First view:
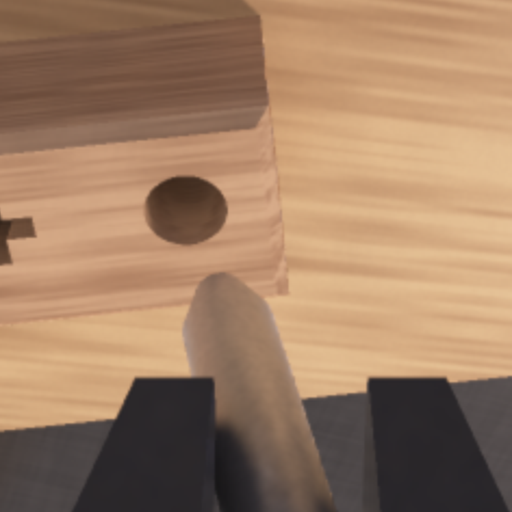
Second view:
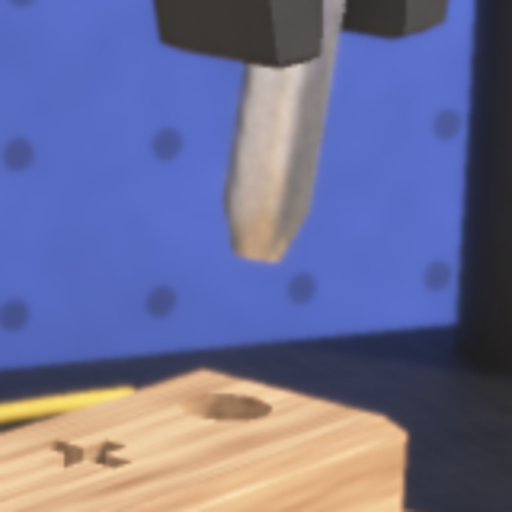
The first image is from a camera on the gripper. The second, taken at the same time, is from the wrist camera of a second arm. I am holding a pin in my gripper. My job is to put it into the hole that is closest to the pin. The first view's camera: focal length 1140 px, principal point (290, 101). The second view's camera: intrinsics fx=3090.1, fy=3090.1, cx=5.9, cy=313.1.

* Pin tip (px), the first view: (219, 292)
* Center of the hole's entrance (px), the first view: (185, 210)
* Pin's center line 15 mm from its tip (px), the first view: (247, 398)
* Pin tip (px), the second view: (256, 257)
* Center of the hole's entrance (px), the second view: (225, 407)
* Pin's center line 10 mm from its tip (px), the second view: (273, 155)
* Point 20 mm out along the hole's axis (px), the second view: (234, 207)
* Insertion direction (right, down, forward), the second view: [-0.02, 0.96, 0.27]
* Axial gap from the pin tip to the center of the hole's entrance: 14.5 mm
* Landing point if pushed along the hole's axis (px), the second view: (249, 400)
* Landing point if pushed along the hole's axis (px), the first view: (218, 209)
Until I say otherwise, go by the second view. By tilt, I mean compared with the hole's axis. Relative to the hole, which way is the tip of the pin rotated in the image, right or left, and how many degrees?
Left, 7 degrees
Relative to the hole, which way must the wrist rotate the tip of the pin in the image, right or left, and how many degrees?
Right, 7 degrees
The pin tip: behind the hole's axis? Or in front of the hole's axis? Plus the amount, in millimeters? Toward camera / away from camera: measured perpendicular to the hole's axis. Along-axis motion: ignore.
2.7 mm behind
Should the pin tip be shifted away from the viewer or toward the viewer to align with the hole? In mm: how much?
2.7 mm toward
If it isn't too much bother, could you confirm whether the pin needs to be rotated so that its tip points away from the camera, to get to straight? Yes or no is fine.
Yes
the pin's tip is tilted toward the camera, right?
yes
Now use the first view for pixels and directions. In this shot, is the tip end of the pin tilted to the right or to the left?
It's tilted to the left.
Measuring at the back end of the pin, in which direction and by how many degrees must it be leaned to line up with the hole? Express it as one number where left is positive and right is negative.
+9°
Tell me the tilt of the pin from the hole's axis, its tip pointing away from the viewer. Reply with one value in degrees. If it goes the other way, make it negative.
0
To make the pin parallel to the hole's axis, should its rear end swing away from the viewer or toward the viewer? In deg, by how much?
0 degrees
